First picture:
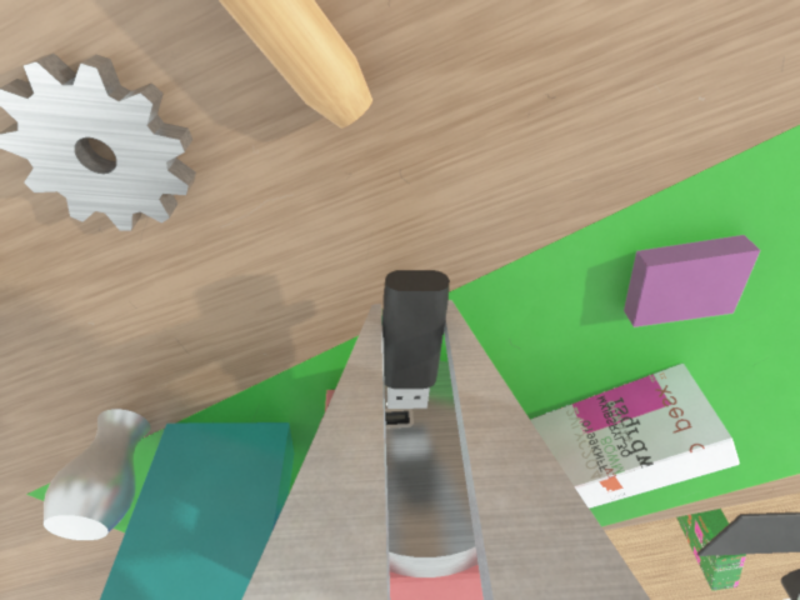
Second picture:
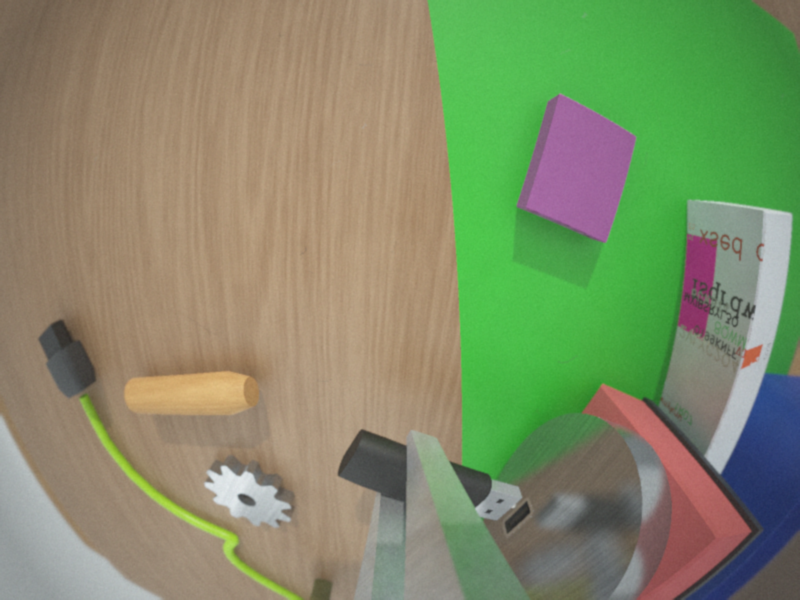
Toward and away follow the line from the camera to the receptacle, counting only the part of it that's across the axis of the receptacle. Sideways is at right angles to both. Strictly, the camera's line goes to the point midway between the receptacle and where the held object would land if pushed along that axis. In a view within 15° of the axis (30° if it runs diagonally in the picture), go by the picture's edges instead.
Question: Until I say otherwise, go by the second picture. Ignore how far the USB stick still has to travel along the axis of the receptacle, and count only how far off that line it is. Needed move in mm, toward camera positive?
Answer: -4.1 mm

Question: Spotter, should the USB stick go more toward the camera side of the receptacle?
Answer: No

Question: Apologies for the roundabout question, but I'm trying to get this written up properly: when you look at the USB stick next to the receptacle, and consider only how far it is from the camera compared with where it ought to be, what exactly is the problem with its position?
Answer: It's too close to the camera

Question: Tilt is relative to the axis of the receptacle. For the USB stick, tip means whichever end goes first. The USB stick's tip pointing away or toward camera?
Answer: away

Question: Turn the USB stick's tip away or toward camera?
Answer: toward

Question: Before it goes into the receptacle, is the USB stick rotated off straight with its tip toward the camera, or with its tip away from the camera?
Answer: It's rotated with its tip away from the camera.

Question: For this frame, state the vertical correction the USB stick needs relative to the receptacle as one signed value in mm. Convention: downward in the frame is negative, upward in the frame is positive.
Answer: -3.8 mm

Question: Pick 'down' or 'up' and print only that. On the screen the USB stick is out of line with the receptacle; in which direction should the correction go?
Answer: down

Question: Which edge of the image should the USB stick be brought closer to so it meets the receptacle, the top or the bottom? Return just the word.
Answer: bottom

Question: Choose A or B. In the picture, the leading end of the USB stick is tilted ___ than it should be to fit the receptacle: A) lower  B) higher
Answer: A
